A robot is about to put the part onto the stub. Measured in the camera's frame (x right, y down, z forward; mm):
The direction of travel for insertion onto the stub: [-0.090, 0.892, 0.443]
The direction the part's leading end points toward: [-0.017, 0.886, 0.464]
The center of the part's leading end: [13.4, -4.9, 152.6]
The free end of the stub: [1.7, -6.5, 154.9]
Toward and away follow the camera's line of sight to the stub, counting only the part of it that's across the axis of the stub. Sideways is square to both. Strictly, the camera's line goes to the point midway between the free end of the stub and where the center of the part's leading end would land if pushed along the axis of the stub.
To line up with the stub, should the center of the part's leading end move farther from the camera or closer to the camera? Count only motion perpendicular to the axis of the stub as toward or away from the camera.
farther
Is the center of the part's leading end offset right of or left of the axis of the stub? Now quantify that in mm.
12 mm right
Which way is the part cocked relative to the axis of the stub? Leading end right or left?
right
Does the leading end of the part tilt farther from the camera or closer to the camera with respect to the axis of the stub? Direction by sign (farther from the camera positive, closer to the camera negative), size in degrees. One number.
2
